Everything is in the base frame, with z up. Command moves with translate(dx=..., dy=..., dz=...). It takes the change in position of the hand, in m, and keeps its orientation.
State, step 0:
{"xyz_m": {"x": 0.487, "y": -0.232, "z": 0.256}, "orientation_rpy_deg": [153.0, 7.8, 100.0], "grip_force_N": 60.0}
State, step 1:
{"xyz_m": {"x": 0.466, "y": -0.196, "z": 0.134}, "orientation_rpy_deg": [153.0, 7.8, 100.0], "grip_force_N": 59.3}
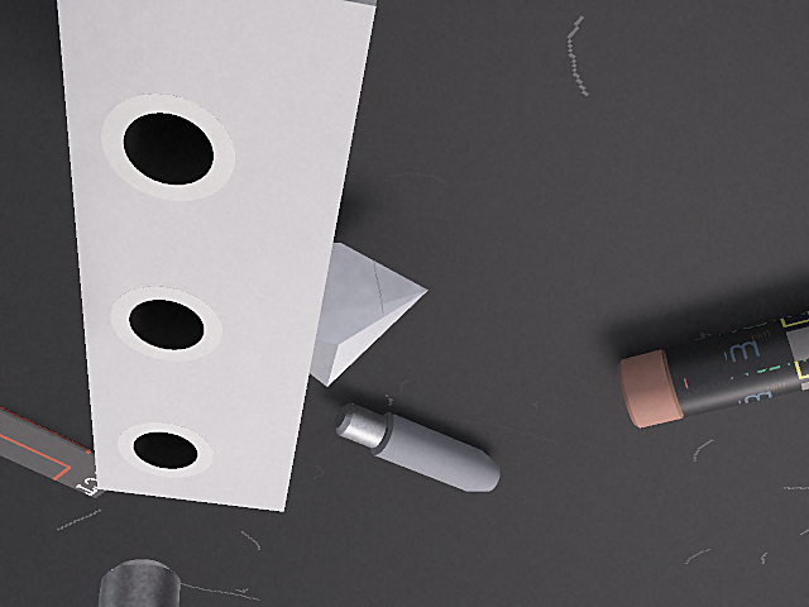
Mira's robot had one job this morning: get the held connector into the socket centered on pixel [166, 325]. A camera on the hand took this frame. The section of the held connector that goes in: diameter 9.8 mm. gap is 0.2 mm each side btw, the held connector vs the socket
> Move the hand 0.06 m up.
translate(dx=0.000, dy=0.000, dz=0.060)
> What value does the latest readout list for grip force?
59.3 N
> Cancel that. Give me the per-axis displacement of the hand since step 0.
{"x": -0.021, "y": 0.036, "z": -0.122}
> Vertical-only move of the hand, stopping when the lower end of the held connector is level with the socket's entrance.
translate(dx=0.000, dy=0.000, dz=-0.029)
